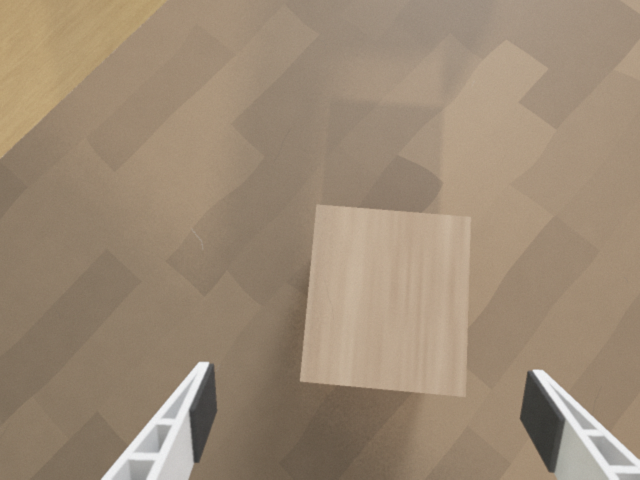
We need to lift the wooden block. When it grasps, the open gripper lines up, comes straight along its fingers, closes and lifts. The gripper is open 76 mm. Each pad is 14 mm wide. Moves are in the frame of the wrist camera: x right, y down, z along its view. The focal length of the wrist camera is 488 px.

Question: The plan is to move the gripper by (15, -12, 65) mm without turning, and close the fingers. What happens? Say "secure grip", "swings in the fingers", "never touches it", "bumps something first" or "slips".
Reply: never touches it

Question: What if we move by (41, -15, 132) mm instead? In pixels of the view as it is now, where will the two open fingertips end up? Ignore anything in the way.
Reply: (349, 282) and (496, 285)

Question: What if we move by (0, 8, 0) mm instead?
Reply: (216, 420) and (522, 428)

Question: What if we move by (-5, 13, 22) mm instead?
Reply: (214, 408) and (473, 414)
